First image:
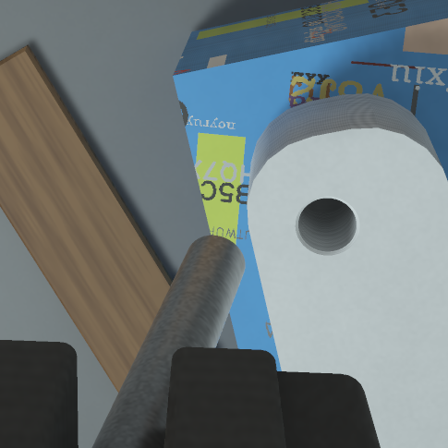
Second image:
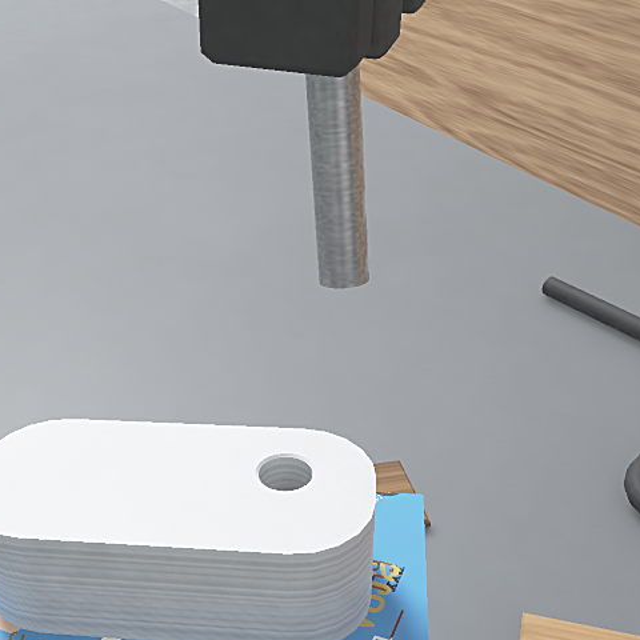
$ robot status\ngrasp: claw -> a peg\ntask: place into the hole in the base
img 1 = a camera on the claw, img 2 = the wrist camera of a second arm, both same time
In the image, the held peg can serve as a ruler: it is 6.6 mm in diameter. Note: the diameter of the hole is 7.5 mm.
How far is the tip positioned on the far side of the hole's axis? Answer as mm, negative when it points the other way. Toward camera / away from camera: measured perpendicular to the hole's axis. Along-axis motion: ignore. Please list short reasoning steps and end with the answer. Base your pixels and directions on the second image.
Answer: The second image: tip at (344, 280), hole at (285, 471)
The first image: tip at (215, 261), hole at (327, 226)
Let g be the gap along the axis, d the offset away from the second image's camera, and s the offset to the right in the second image
s ≈ 7.9 mm
In the second image it looks 25.0 mm out along the axis: 0.78 g + 0.63 d - 0.02 s = 25.0
In the first image it looks -12.4 mm across the axis (right is positive): -0.99 d - 0.17 s = -12.4
Solving: g = 23.2 mm, d = 11.2 mm
Answer: +11.2
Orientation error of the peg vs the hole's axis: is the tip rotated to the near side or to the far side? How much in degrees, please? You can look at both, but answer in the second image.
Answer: 10° to the near side
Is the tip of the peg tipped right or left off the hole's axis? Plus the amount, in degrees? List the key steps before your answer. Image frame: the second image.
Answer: Tip at (344, 280)
20 mm back along its center line: (335, 125)
If it were straight, that would be at (346, 131)
The difference has a component of 10.7 px left
At about 8.25 px/mm, that's 10.7 / 8.25 = 1.3 mm
Its tail end leans asin(1.3 / 20) = 4° that way, so its tip points right
Answer: 4° right
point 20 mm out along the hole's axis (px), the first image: (334, 290)
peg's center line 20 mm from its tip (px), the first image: (171, 364)
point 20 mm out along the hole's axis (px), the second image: (282, 346)
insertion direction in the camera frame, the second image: [0.04, 0.82, 0.57]
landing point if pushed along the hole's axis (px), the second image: (341, 423)
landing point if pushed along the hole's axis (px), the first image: (226, 191)
